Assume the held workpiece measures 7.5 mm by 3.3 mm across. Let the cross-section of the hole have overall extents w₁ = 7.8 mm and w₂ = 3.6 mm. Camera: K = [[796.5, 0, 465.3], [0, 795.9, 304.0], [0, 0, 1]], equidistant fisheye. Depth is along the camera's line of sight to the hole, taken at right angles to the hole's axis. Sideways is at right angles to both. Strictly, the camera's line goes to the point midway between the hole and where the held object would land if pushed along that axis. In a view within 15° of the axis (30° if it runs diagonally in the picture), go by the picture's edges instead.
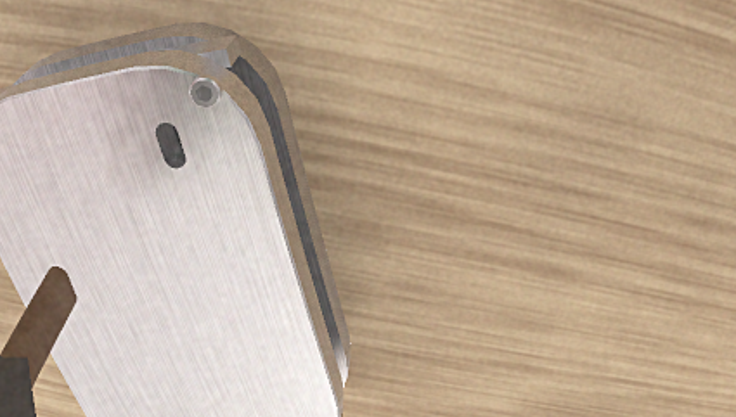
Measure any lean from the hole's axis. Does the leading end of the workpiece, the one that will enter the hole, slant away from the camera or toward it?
toward

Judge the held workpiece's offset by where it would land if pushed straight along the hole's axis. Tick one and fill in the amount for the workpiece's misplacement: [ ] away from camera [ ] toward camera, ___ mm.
Away from camera, 19.7 mm

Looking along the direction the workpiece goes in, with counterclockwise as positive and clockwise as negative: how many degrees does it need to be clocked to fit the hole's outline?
7°

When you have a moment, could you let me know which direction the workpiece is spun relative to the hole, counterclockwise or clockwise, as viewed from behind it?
Clockwise

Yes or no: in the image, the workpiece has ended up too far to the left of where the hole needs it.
Yes

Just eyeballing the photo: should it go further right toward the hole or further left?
It should go further right.
